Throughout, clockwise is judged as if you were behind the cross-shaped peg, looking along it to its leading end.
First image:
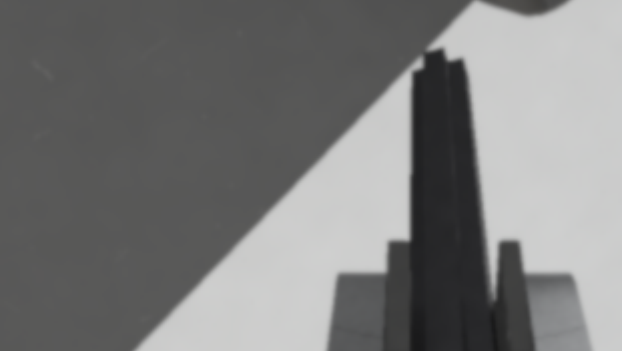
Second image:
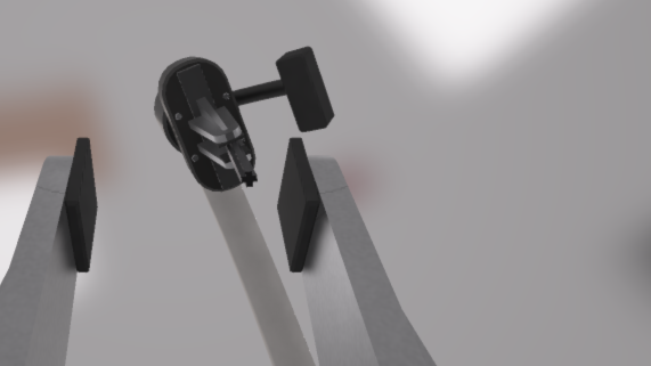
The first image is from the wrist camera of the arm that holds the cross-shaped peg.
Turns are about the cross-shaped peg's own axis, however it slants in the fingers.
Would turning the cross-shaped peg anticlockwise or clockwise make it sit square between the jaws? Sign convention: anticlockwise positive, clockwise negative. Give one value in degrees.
-16.0
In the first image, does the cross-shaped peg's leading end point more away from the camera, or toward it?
away
